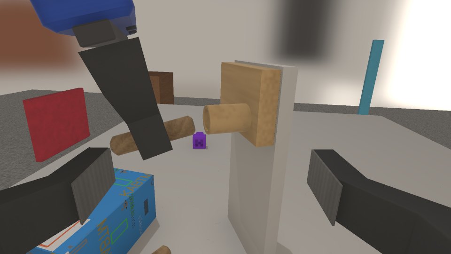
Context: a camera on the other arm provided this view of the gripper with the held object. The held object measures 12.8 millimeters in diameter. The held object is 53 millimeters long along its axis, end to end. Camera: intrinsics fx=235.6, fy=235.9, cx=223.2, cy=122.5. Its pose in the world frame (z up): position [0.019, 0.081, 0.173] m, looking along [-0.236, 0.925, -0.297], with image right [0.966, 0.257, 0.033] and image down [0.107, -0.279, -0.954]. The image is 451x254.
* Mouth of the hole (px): [206, 119]
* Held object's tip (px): [193, 124]
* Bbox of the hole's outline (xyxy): [203, 109, 209, 130]
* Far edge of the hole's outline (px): [203, 120]
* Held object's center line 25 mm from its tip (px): [155, 134]
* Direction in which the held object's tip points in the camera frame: [0.96, -0.27, 0.02]
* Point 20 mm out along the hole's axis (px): [175, 121]
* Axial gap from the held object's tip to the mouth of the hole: 8 mm
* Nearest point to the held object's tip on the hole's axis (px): [193, 120]
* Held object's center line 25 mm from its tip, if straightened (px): [152, 127]
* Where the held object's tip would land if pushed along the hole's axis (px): [206, 123]

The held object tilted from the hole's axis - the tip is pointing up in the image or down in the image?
Up

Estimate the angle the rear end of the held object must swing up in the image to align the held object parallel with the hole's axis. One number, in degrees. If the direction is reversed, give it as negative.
12

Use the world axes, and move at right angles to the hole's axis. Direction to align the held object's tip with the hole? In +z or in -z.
+z

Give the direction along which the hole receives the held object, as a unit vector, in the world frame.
[0.83, 0.56, 0.00]

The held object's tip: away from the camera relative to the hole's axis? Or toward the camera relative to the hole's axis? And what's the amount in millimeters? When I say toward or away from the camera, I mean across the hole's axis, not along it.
Can't tell exactly from this view: somewhere between 4 mm toward and 7 mm away. I'd look again from closer, or from another side.

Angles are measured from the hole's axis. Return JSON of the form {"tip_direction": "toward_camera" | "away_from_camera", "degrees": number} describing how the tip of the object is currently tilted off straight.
{"tip_direction": "toward_camera", "degrees": 17}

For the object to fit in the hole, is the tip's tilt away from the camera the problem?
No

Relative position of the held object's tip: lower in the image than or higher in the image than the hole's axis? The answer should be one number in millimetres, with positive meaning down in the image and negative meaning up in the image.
2

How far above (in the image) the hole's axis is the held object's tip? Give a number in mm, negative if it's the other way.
-2

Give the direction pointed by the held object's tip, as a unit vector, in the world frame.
[0.90, 0.34, 0.28]
